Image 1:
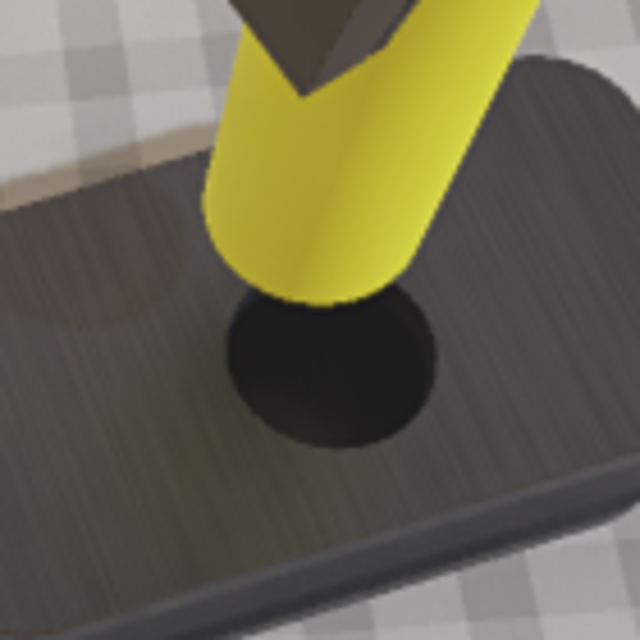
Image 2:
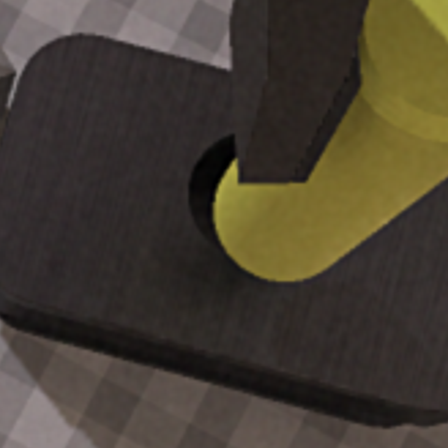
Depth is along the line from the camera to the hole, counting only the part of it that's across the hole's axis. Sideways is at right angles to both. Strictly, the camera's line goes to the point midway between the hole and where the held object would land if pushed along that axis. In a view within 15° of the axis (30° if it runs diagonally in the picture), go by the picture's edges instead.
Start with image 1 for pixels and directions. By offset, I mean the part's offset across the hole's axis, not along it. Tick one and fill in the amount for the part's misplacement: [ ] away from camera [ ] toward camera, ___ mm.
Away from camera, 5.3 mm
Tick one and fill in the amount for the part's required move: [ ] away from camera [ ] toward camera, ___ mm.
Toward camera, 5.3 mm
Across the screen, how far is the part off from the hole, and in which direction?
8.3 mm to the left
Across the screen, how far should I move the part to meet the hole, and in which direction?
8.3 mm to the right
